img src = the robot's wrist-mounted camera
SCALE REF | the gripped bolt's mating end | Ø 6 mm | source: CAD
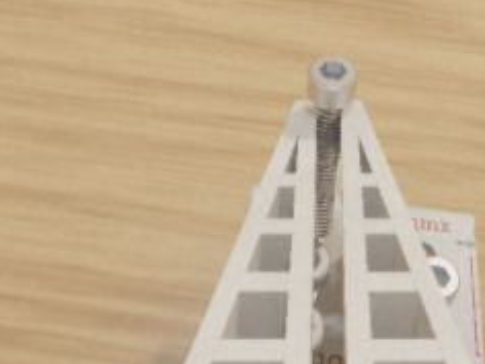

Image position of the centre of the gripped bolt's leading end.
[319, 227]
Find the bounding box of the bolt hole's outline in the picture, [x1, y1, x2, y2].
[408, 241, 436, 269]
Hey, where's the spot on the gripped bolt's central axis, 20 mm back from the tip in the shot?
[325, 161]
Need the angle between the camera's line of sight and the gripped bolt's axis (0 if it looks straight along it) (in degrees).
37
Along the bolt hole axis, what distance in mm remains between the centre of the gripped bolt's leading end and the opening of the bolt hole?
17.7 mm
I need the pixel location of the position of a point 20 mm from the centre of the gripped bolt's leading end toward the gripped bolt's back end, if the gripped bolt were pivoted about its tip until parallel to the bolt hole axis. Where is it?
[329, 173]
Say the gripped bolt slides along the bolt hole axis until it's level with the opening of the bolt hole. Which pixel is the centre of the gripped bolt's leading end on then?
[311, 268]
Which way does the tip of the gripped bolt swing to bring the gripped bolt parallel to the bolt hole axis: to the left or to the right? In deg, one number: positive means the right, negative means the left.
-5
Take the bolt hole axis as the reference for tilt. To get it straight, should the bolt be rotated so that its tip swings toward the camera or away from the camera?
Away from the camera
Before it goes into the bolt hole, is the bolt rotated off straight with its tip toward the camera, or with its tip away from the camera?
It's rotated with its tip toward the camera.
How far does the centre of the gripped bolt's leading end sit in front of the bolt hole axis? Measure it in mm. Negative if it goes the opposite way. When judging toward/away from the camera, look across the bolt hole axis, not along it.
12.1
